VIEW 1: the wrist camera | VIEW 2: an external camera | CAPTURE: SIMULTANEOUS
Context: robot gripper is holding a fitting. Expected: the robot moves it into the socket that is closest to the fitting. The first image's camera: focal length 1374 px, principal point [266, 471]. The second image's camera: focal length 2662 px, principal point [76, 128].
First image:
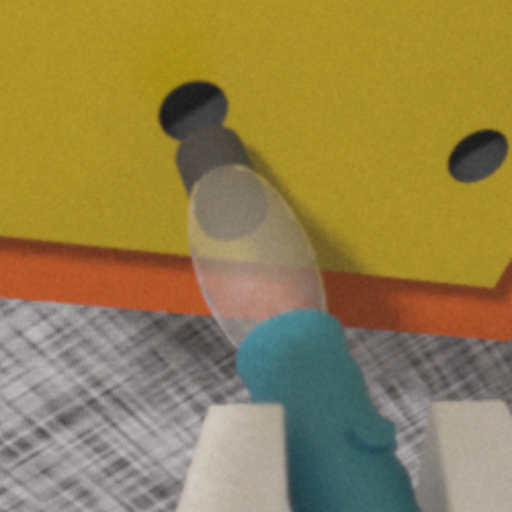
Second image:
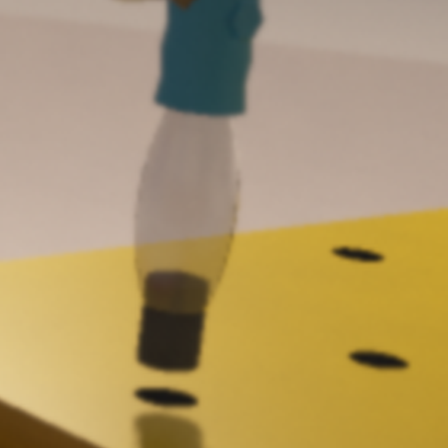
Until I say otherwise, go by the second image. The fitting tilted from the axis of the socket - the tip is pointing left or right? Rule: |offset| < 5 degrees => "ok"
ok
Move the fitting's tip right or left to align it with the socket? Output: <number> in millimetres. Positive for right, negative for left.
0.3
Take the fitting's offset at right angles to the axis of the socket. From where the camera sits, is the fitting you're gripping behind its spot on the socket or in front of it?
In front
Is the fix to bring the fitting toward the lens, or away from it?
Away from the lens, 1.5 mm.
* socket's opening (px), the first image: [193, 111]
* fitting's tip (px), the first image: [208, 152]
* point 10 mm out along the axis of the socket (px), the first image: [225, 185]
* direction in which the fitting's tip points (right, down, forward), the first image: [-0.27, -0.75, 0.61]
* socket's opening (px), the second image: [165, 397]
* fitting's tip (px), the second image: [167, 363]
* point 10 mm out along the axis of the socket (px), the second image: [180, 292]
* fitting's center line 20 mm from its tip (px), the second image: [194, 147]
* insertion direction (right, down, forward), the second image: [-0.12, 0.97, 0.21]
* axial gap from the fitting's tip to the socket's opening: 3.7 mm
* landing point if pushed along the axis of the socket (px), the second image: [161, 402]
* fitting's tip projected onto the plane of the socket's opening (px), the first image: [197, 126]
